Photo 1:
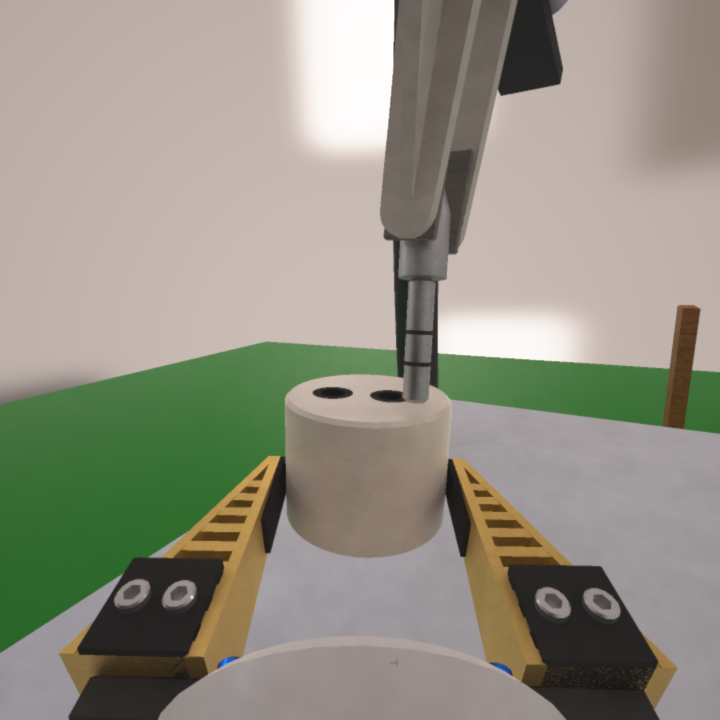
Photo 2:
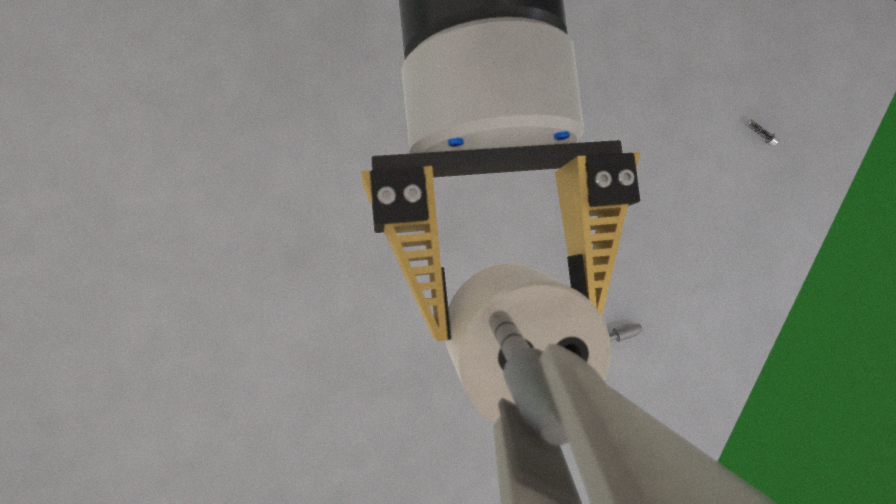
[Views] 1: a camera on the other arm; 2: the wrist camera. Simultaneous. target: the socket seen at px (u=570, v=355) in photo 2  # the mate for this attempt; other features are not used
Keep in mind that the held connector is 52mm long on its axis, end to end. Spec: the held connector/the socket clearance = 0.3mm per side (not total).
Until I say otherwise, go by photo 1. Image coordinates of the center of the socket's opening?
x=332, y=392

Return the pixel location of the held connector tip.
x=415, y=401

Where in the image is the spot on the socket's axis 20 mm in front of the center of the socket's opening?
x=333, y=321

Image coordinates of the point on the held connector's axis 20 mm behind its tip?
x=419, y=320

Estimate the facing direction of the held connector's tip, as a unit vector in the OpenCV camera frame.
[-0.05, 1.00, 0.08]

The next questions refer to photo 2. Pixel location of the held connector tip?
x=498, y=319

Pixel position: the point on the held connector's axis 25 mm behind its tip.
x=522, y=360

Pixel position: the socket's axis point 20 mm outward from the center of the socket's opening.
x=599, y=380

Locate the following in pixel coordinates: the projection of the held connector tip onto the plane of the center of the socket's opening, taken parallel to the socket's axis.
x=496, y=317

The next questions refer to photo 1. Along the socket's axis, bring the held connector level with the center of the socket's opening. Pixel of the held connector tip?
x=414, y=411

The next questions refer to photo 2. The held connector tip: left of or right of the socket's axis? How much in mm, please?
Left, 22.4 mm

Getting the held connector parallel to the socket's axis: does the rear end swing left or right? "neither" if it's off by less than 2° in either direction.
neither

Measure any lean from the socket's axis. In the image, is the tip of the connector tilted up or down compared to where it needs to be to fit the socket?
up

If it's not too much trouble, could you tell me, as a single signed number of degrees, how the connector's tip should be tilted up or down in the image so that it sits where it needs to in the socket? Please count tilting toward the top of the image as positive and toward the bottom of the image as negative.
-8°

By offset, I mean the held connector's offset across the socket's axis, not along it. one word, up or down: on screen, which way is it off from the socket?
up

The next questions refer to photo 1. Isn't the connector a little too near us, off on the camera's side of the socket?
Yes

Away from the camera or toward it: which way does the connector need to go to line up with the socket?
away
